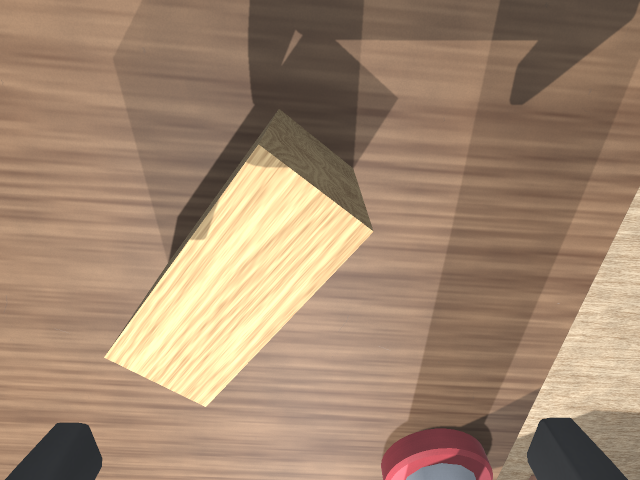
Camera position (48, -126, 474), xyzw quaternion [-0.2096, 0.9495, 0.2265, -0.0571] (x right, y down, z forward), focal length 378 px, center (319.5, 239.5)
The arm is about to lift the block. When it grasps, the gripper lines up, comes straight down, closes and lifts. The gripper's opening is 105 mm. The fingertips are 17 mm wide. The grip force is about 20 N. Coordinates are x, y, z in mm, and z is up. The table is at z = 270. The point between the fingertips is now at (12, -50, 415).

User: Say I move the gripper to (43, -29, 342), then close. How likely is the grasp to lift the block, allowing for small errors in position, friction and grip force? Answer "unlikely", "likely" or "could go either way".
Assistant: likely

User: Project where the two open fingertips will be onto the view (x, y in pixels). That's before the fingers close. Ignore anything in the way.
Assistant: (102, 290) and (352, 288)

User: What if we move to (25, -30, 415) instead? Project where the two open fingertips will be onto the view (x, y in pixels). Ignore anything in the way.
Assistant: (30, 475) and (443, 470)

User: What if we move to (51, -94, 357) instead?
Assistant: (91, 148) and (431, 147)

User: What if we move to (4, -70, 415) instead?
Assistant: (148, 399) and (617, 394)

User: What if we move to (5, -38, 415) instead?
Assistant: (116, 478) and (523, 473)
